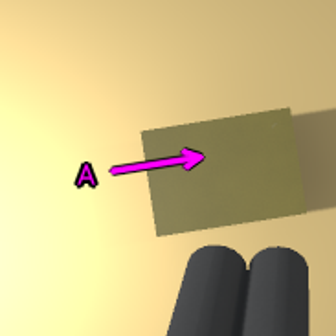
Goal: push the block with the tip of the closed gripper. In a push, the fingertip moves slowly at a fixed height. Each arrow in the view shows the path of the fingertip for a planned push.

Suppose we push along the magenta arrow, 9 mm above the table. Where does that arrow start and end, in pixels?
From [113, 170] to [200, 157]

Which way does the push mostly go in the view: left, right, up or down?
right

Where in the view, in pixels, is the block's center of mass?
[227, 173]

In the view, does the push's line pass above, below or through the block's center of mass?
Above it

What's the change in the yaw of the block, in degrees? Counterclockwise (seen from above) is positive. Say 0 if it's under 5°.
-10
